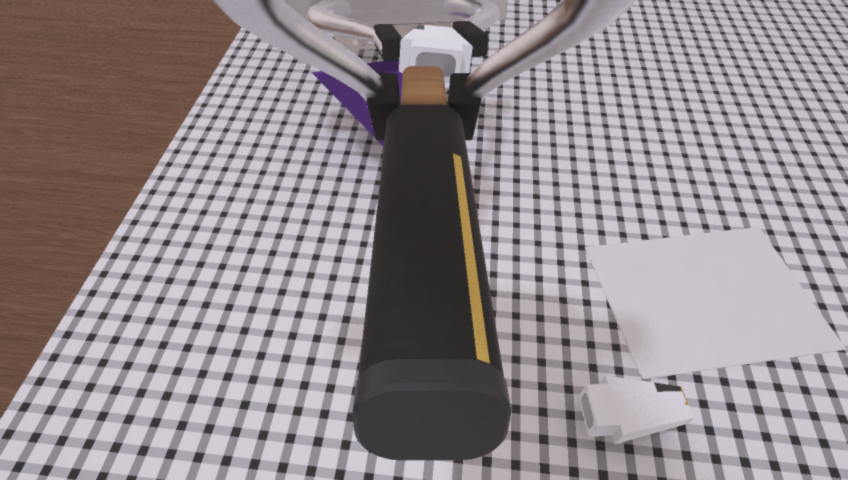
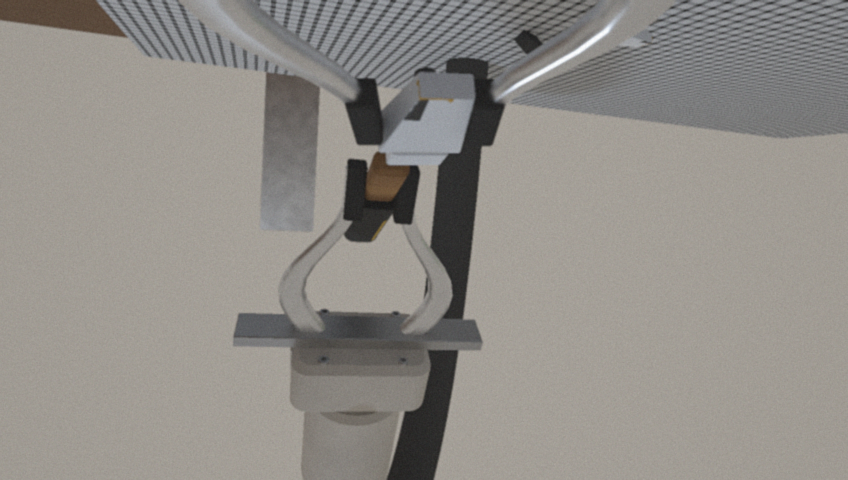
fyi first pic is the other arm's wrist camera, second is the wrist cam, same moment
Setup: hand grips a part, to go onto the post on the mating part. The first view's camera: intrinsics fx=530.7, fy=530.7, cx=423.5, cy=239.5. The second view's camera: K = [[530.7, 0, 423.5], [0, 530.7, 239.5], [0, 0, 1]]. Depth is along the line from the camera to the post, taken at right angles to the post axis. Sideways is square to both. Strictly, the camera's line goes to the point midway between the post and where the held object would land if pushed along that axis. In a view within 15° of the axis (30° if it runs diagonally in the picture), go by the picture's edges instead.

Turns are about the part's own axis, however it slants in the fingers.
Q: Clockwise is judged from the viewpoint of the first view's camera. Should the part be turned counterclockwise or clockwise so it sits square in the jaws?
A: counterclockwise
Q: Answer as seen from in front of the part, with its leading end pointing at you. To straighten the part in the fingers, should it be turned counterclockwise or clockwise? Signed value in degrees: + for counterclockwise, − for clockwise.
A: 4
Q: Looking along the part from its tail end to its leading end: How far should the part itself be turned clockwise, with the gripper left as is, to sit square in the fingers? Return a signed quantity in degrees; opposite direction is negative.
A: 4
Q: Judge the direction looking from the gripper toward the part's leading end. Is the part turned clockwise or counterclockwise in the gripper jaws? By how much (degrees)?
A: counterclockwise, 4°
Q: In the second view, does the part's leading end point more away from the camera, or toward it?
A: away
